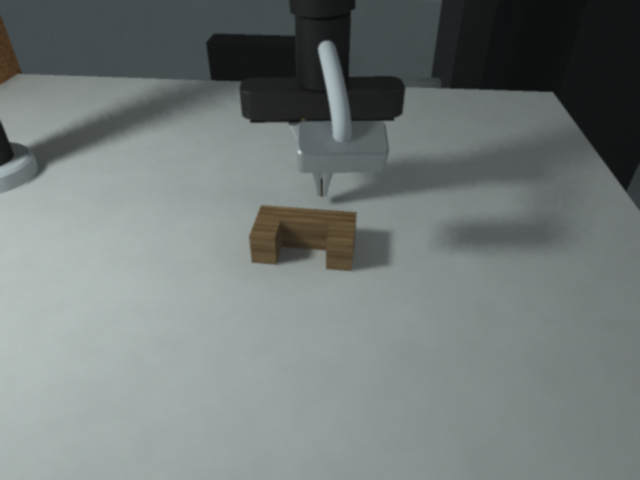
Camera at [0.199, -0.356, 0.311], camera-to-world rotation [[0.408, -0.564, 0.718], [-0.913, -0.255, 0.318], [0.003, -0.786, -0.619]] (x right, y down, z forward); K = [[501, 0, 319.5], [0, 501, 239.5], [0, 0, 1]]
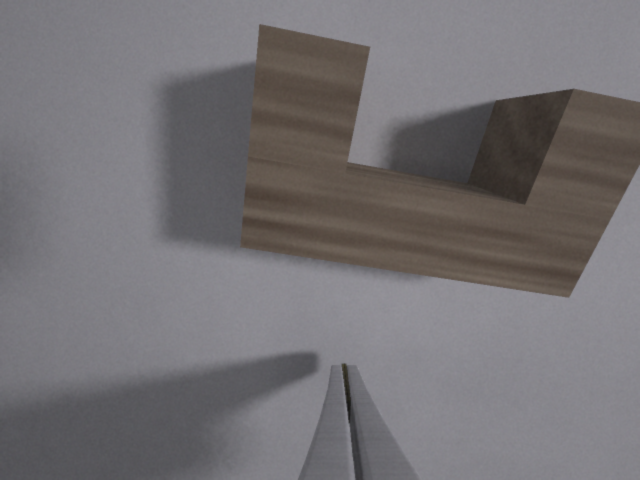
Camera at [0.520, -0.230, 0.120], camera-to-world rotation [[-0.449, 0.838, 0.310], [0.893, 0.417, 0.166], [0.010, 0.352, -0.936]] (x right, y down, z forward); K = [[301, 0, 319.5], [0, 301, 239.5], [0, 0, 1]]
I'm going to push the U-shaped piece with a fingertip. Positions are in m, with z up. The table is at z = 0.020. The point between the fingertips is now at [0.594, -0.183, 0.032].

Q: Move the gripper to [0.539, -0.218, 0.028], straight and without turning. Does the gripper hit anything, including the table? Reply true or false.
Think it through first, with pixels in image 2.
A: Path of the gripper's tip: [343, 374] to [325, 204]
Height above the table: 0.012 m to 0.008 m
After 0.046 m, a finger hits the U-shaped piece at [366, 266].
Answer: true

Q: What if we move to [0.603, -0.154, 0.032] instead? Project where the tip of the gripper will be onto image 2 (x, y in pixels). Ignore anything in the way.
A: [395, 414]
